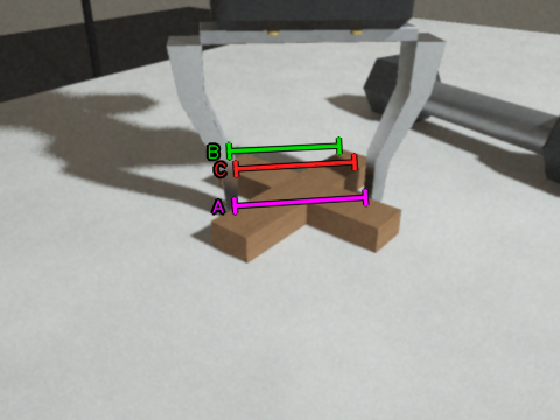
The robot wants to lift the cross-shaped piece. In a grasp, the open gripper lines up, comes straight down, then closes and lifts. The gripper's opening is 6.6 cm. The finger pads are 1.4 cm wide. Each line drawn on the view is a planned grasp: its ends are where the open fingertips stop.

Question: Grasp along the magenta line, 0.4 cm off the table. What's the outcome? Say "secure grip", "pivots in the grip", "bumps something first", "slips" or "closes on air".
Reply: secure grip
